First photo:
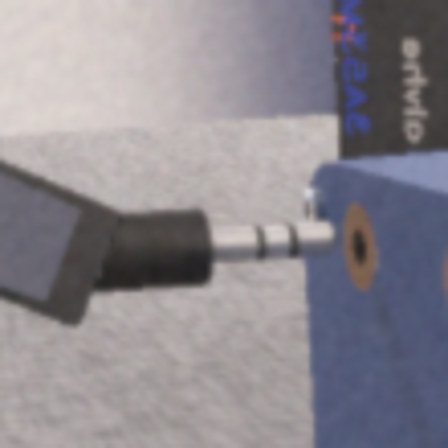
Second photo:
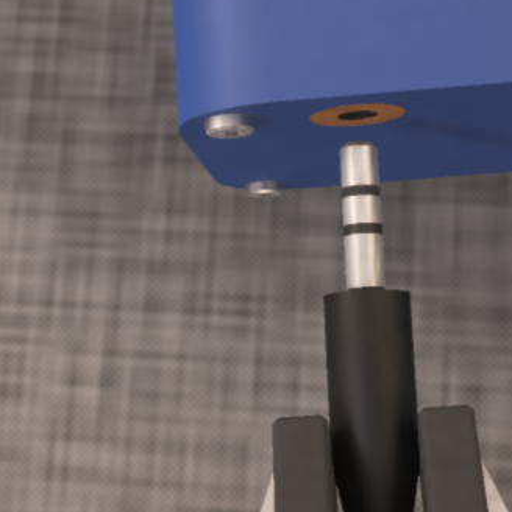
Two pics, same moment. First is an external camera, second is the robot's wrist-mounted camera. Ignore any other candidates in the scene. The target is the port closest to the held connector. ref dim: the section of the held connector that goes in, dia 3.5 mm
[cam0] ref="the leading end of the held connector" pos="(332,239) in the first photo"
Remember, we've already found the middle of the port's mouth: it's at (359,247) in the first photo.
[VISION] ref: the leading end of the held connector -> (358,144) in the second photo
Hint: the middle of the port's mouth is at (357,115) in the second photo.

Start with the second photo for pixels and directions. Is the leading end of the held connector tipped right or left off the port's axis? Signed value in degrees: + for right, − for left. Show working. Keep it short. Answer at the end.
Leading end at (358,144)
30 mm back along its center line: (376,478)
If it were straight, that would be at (386,477)
The difference has a component of 9.2 px left
At about 11.46 px/mm, that's 9.2 / 11.46 = 0.8 mm
Its back end leans asin(0.8 / 30) = 2° that way, so its leading end points right
=> 2
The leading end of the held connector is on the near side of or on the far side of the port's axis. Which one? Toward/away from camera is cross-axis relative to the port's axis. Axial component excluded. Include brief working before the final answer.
The second photo: leading end at (358,144), port at (357,115)
The first photo: leading end at (332,239), port at (359,247)
Let g be the gap along the axis, d the offset away from the second photo's camera, and s the offset to the right in the second photo
s ≈ -0.2 mm
In the second photo it looks 2.7 mm out along the axis: 0.98 g + 0.22 d = 2.7
In the first photo it looks -1.1 mm across the axis (down is positive): 0.99 d + 0.16 s = -1.1
Solving: g = 3.0 mm, d = -1.1 mm
=> near side
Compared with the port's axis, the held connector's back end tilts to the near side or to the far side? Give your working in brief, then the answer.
Leading end at (358,144)
30 mm back along its center line: (376,478)
If it were straight, that would be at (386,477)
The difference has a component of 0.9 px to the near side
At about 0.96 px/mm, that's 0.9 / 0.96 = 0.9 mm
Its back end leans asin(0.9 / 30) = 2° that way, so its leading end points to the far side
=> near side
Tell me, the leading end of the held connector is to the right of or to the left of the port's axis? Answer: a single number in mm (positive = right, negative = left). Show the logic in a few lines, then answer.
Leading end at (358,144), port at (357,115)
Gap along the axis ≈ 3.0 mm
Pushed straight in, it lands at (355,112)
Its miss has a component of 1.7 px left
Scale that way ≈ 10.65 px/mm
Offset = 1.7 / 10.65 = 0.2 mm
=> -0.2
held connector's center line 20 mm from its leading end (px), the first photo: (145,250)
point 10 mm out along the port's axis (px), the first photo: (270,256)
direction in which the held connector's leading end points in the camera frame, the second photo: [-0.04, -0.97, 0.24]
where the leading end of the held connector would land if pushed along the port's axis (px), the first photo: (358,236)
